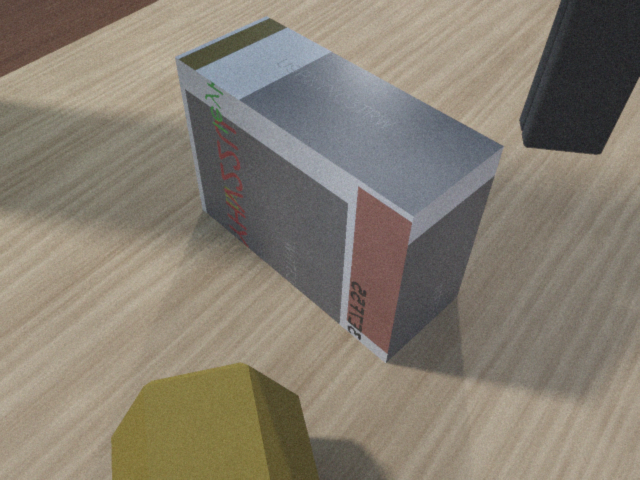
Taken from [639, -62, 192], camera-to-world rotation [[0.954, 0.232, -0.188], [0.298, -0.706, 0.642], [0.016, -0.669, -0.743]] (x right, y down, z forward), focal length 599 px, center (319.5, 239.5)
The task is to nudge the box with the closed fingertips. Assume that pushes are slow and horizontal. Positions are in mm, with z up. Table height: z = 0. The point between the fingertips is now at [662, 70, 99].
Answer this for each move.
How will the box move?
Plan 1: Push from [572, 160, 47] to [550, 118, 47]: It slides, and turns counterclockwise by about 25° (seen from above).
